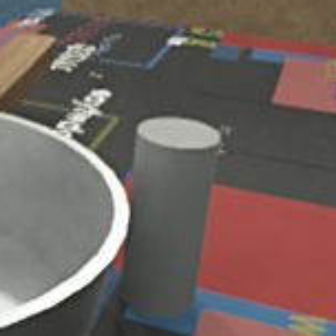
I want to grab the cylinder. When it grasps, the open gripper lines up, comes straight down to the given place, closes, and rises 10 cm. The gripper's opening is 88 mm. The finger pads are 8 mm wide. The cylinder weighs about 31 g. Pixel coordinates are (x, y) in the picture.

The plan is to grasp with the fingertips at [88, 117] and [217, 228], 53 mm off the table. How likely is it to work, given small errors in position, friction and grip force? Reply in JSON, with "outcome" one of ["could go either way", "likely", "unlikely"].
{"outcome": "could go either way"}
